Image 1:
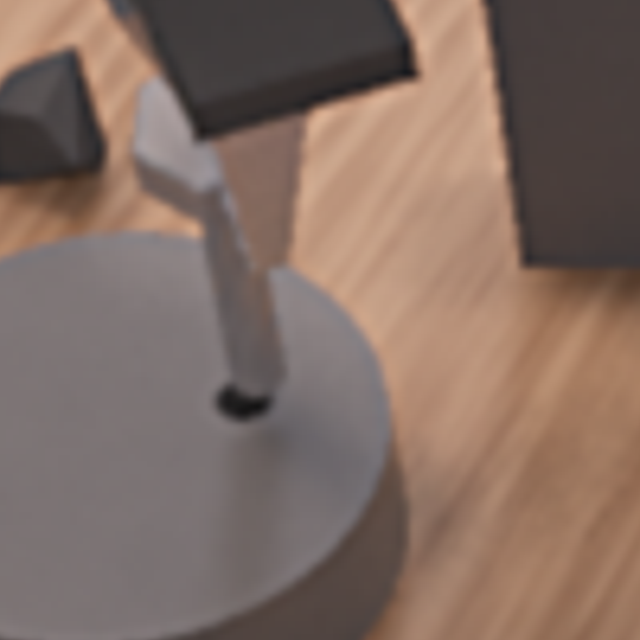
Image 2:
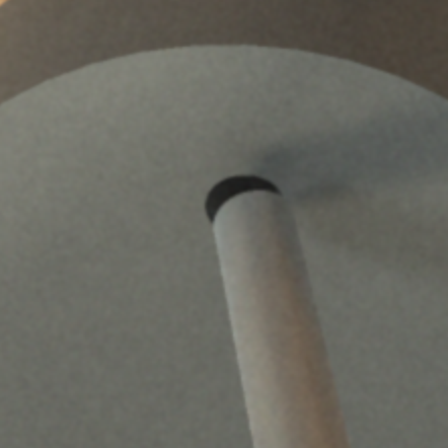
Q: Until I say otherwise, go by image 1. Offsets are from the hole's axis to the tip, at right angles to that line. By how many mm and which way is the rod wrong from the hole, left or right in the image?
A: 2 mm right
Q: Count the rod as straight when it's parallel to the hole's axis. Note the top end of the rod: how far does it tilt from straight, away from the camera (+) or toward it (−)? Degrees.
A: -9.8°
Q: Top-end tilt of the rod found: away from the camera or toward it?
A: The top end is tilted 9.8° toward the camera.
